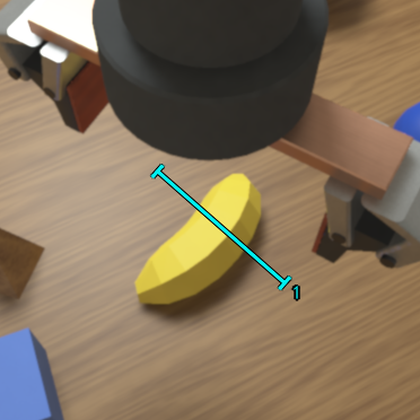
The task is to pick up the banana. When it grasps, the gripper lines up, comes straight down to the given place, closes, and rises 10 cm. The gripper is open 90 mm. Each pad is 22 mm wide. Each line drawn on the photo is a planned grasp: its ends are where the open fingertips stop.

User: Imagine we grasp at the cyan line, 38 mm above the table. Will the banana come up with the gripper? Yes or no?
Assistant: No
